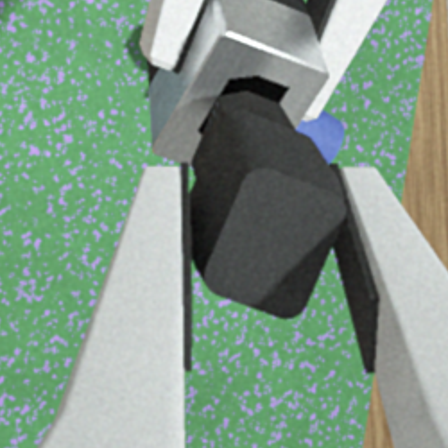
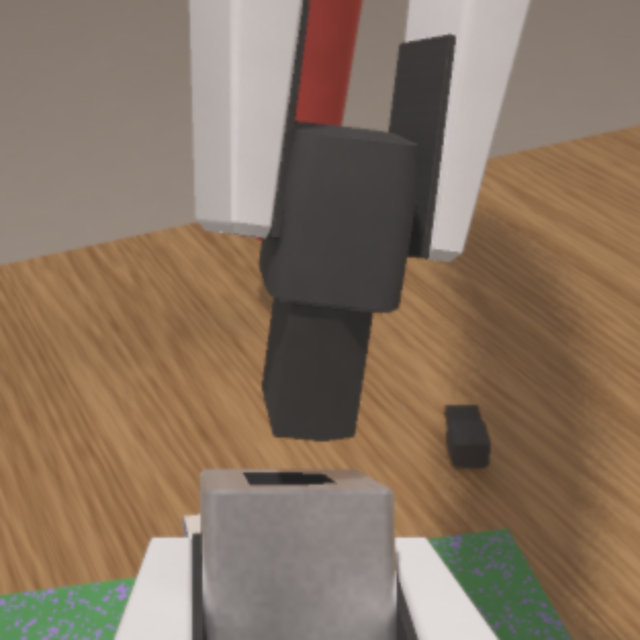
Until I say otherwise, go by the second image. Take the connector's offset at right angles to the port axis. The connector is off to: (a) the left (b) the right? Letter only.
b

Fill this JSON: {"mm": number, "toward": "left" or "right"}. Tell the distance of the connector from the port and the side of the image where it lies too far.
{"mm": 2.5, "toward": "right"}

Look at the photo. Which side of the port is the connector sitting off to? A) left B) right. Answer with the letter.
B

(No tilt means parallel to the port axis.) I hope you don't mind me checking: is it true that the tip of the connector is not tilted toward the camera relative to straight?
Yes

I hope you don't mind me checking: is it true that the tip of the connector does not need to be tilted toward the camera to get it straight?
No

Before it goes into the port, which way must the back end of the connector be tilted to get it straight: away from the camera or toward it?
The back end must be tilted 18° away from the camera.

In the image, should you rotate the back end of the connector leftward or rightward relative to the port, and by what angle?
Leftward, 8°

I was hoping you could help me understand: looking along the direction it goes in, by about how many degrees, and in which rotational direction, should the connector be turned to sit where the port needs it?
2° clockwise
